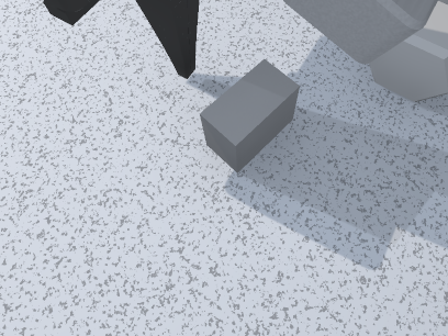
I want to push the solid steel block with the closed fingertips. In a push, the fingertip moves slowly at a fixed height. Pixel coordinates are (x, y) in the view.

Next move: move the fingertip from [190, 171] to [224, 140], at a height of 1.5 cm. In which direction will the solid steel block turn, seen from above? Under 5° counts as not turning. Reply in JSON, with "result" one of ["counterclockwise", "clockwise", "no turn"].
{"result": "no turn"}
